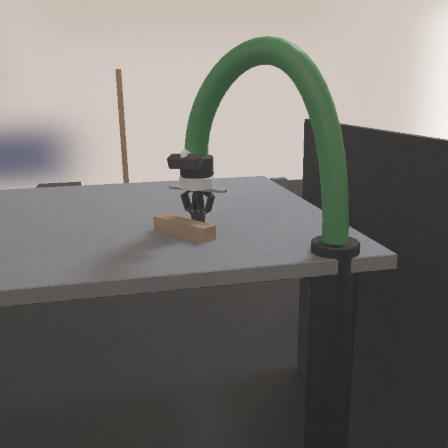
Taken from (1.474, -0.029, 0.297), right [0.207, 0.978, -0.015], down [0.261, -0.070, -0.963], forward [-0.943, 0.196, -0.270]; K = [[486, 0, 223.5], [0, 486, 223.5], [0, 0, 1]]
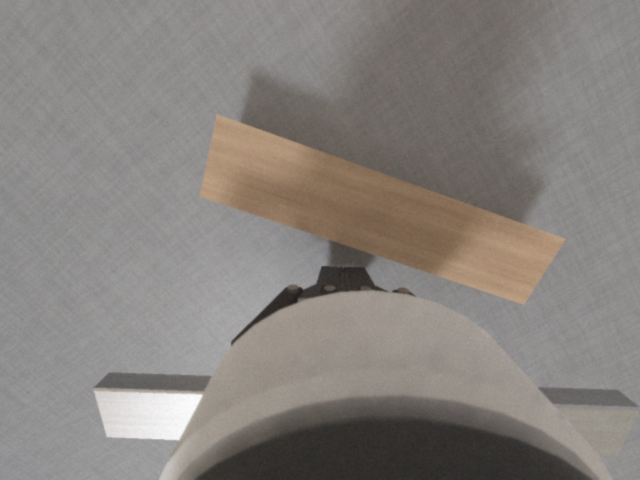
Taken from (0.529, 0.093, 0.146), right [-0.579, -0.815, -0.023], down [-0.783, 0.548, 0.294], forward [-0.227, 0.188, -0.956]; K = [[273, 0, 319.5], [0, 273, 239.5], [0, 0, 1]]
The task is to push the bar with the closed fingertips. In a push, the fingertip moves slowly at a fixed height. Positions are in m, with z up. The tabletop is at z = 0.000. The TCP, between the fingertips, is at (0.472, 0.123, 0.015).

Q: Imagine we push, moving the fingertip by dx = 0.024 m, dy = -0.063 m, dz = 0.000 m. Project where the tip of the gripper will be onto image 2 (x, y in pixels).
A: (427, 173)

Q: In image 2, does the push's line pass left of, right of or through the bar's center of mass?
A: Right of it

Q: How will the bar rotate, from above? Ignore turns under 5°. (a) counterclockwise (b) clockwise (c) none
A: a

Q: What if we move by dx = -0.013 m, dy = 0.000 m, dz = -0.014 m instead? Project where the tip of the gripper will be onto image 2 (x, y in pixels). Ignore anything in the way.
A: (353, 288)

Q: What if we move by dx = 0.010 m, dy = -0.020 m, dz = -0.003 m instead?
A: (363, 244)
